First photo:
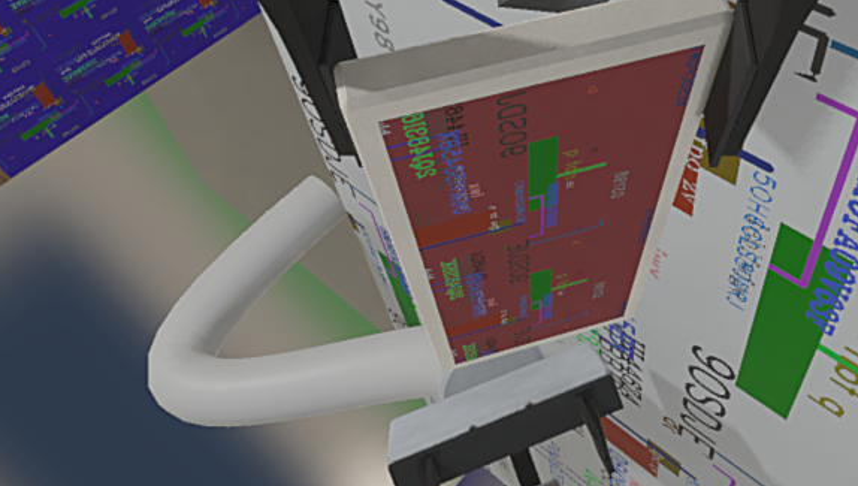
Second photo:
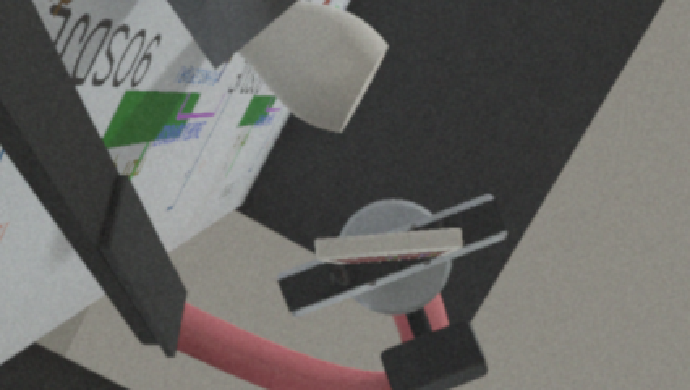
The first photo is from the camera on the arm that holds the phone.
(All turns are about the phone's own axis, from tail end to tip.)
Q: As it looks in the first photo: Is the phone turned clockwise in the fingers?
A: no
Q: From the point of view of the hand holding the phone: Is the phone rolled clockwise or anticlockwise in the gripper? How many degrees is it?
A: 16° anticlockwise
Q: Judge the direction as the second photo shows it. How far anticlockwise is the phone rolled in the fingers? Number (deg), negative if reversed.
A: -16
